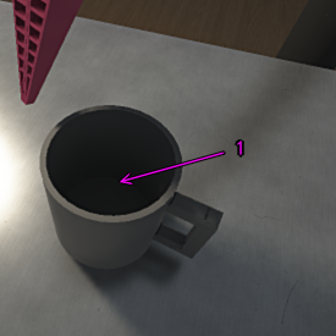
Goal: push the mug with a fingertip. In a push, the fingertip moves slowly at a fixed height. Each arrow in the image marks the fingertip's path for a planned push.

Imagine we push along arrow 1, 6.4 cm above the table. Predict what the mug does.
It slides along with almost no turn.
